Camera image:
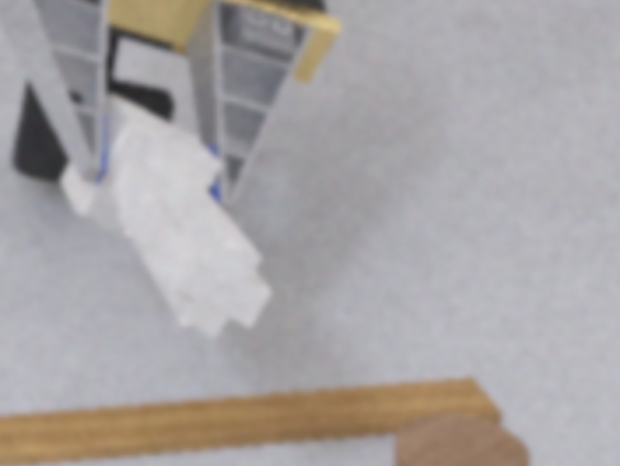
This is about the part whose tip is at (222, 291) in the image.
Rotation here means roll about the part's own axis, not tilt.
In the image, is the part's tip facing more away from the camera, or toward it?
Toward

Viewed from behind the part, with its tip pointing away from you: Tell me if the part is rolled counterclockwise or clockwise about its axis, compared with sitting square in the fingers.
Counterclockwise

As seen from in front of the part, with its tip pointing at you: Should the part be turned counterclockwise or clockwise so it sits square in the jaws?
Counterclockwise

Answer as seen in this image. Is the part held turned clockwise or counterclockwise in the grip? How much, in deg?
Clockwise, 10°
